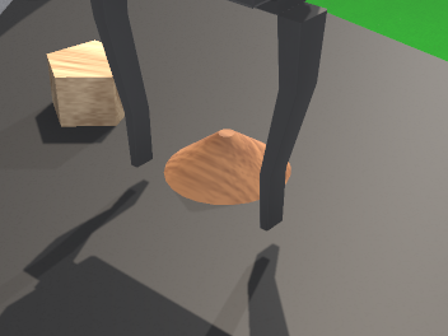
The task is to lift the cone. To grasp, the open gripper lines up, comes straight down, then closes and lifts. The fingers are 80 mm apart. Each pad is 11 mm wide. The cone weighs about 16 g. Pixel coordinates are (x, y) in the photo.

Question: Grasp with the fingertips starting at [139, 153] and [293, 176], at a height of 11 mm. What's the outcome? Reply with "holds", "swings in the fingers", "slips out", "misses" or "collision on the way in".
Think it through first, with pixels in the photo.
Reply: Way in: clear.
The fingers overlap it by 7 mm from their tips.
They meet a corner or a slope.
That's too steep for friction to hold.
Answer: slips out
